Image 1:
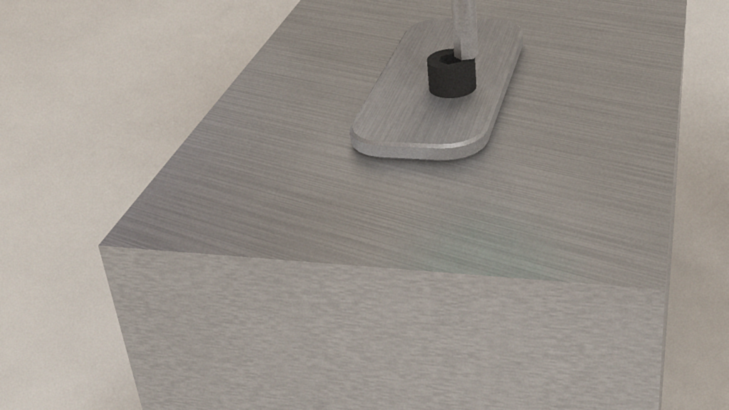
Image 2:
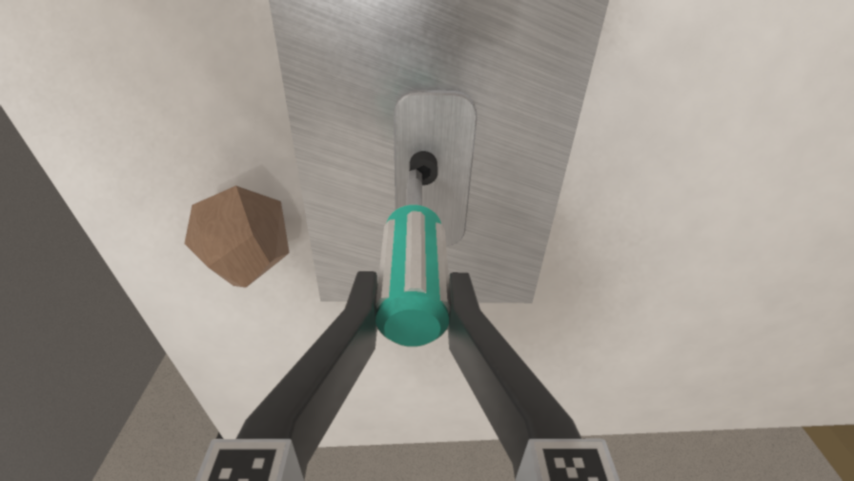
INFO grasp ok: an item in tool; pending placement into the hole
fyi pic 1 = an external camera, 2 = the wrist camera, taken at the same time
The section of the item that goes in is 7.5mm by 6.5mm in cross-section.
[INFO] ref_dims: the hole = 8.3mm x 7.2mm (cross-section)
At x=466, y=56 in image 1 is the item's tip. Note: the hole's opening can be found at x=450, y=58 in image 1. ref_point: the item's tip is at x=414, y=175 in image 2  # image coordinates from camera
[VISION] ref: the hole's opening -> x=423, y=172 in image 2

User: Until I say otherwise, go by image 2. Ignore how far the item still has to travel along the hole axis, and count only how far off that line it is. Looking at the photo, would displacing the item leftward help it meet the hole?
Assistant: No

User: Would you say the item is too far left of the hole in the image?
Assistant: Yes

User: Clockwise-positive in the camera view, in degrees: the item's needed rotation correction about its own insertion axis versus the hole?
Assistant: -11.5°

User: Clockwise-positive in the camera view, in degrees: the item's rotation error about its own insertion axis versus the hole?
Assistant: 11.5°
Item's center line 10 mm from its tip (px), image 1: x=464, y=26
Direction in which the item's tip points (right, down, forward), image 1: [0.10, 0.85, 0.52]
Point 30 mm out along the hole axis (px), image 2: x=424, y=204
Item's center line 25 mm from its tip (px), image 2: x=414, y=200
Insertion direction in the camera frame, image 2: [-0.02, -0.60, 0.80]
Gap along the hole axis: 0.0001 m
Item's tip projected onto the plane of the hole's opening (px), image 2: x=414, y=175
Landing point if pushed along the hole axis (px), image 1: x=466, y=56
